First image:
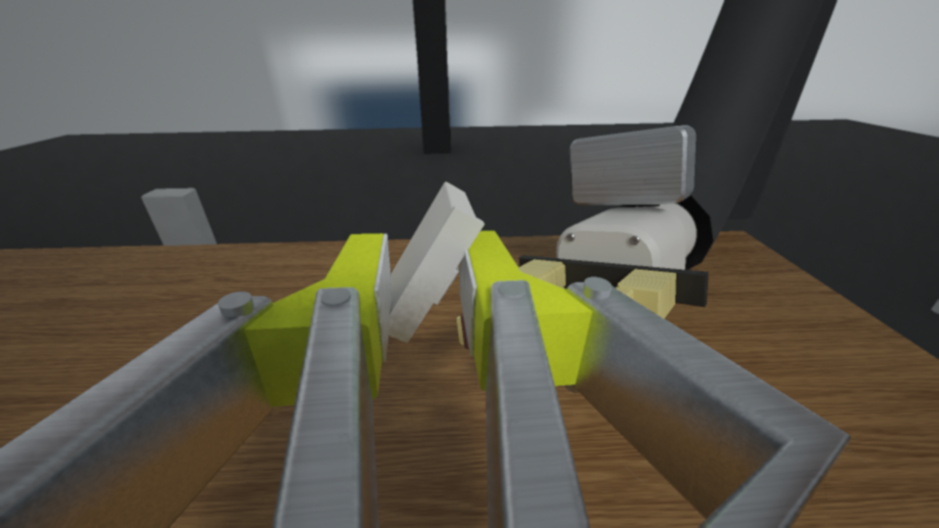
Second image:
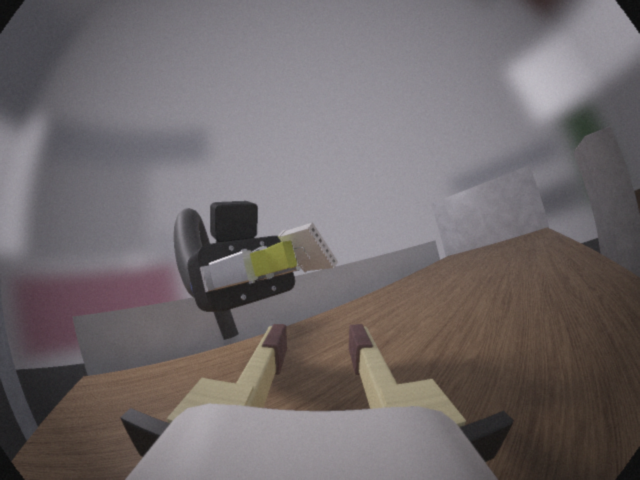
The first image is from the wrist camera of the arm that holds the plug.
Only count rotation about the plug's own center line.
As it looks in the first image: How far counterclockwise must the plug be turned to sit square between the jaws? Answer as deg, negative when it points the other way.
31

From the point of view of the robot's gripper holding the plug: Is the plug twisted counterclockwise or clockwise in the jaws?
Clockwise
